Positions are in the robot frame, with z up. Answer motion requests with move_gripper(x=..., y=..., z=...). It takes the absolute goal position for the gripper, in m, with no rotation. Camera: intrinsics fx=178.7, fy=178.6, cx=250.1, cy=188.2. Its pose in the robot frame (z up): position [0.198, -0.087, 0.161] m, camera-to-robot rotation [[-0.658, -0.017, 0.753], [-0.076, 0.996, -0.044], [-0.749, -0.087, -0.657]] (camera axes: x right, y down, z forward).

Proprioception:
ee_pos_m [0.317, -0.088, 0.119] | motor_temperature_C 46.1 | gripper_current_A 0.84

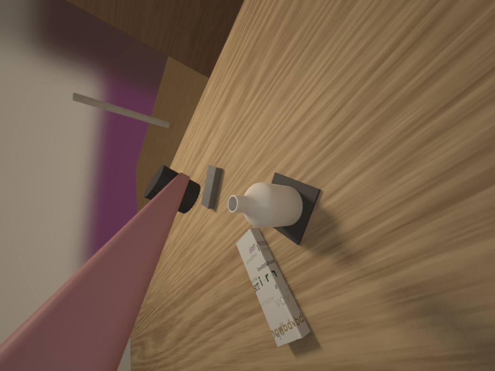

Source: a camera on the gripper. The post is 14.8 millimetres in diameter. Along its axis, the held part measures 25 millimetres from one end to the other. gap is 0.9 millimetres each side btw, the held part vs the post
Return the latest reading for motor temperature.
46.1 C
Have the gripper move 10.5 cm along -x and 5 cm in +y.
move_gripper(x=0.212, y=-0.038, z=0.119)
